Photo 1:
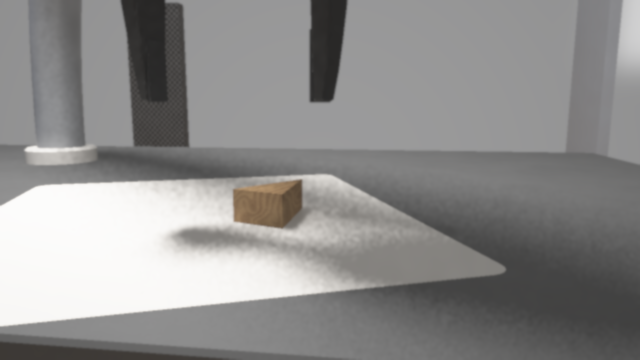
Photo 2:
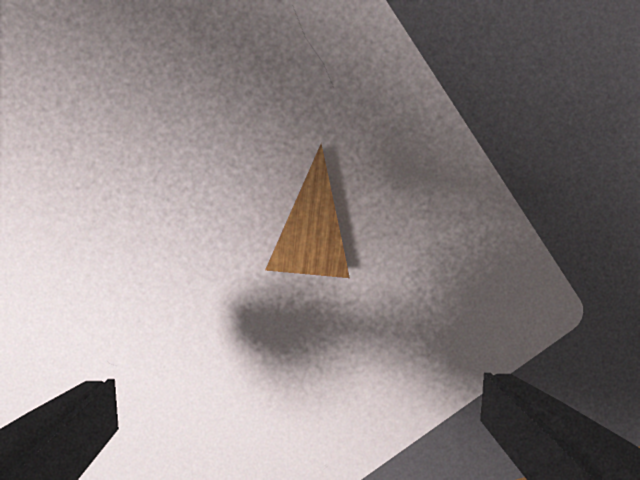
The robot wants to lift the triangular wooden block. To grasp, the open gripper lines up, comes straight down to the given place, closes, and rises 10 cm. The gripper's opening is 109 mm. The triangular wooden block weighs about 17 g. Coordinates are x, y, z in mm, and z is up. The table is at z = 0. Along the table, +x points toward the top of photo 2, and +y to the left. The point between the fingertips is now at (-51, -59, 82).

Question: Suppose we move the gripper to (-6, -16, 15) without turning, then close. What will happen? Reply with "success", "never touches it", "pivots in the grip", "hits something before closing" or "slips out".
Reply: hits something before closing

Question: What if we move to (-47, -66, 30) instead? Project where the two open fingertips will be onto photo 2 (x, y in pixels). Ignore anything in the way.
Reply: (199, 324) and (438, 322)
